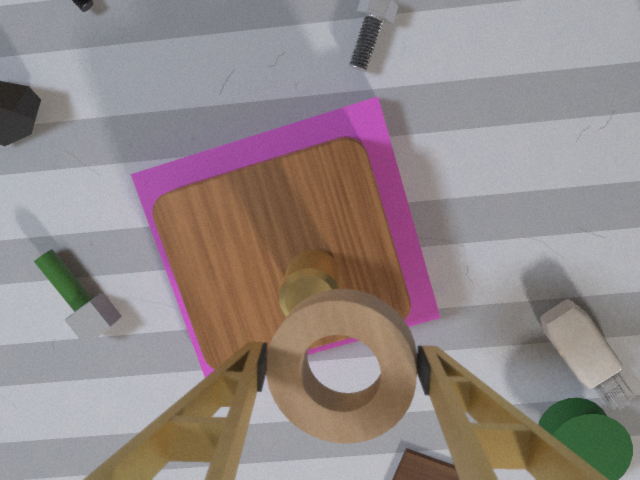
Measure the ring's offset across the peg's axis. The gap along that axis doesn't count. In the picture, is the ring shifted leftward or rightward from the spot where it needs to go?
It's shifted rightward.
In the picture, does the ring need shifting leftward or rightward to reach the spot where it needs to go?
It needs shifting leftward.
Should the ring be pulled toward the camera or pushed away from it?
pulled
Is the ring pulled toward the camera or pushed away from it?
pushed
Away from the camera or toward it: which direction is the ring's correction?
Toward the camera.
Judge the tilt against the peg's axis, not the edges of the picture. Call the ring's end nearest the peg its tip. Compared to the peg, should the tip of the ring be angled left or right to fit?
Left.
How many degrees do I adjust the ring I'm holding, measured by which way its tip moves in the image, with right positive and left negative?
-7.7°
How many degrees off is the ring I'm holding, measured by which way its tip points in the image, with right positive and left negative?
7.7°
